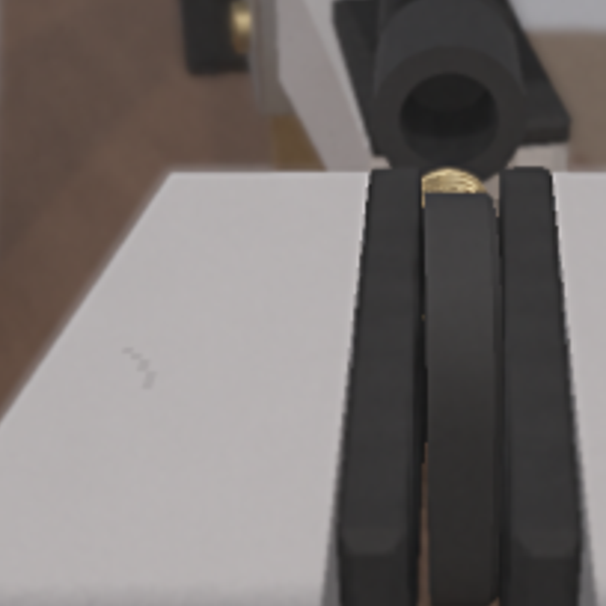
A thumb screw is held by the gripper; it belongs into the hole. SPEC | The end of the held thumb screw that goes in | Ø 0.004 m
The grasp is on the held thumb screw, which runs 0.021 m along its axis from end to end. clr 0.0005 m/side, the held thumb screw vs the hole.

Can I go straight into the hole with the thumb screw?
Yes. It's lined up and straight, so guide it straight in.
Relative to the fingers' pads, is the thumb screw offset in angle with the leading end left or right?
left
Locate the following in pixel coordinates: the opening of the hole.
(449, 120)
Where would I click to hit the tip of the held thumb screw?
(448, 208)
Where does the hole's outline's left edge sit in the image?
(399, 122)
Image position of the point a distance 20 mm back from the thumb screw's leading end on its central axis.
(464, 477)
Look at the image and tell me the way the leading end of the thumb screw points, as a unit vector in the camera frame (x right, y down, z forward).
[0.01, -0.52, 0.85]
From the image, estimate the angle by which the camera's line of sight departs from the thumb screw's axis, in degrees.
27 degrees
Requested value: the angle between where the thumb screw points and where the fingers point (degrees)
6 degrees
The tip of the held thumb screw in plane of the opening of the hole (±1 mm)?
no
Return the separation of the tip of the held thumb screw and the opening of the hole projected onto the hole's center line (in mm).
10.4 mm
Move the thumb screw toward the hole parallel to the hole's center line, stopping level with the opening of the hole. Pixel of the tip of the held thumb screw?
(444, 118)
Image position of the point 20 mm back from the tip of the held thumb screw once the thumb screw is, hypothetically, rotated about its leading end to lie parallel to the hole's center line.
(457, 468)
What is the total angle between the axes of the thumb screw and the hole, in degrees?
1 degree
